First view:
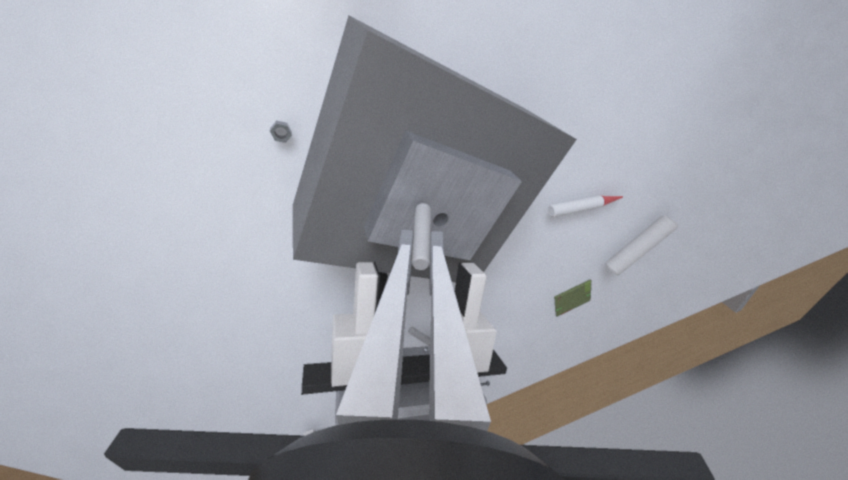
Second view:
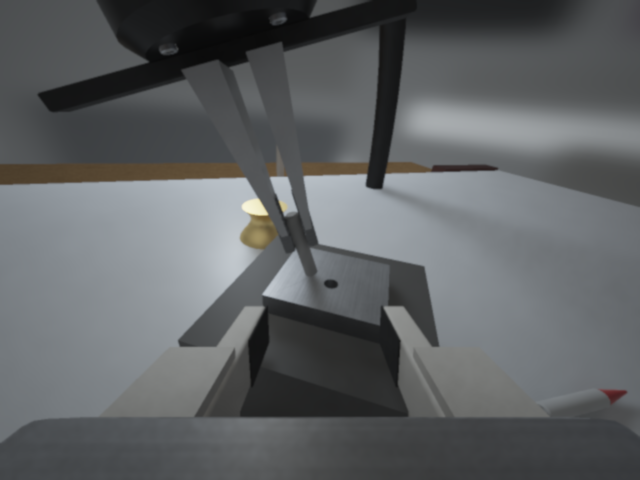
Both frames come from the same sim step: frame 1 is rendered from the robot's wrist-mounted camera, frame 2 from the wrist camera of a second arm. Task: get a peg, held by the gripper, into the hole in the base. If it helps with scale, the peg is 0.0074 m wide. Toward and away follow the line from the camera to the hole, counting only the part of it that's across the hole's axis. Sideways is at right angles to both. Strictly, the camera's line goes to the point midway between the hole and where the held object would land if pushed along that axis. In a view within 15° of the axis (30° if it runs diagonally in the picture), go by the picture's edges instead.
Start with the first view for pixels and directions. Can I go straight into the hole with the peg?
Not yet. Tilt the peg's tail end 16° to the right and 10° away from the viewer, pivoting on its leading end. Move the peg 4.9 mm to the right and 12.5 mm away from the viewer. Then push it straight in.
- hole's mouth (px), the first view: (440, 219)
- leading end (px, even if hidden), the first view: (423, 209)
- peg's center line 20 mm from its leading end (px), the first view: (422, 233)
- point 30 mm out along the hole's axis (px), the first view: (463, 257)
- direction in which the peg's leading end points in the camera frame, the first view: [0.02, -0.61, 0.79]
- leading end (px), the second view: (311, 273)
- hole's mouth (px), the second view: (331, 283)
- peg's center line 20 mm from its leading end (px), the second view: (302, 245)
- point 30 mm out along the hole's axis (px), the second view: (337, 238)
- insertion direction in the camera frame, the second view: [-0.09, 0.87, 0.49]
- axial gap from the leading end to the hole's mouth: 1.1 mm
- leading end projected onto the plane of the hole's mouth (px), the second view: (311, 274)
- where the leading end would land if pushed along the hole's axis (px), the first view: (422, 207)

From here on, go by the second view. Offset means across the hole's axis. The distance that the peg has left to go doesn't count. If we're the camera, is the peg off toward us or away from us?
away from us
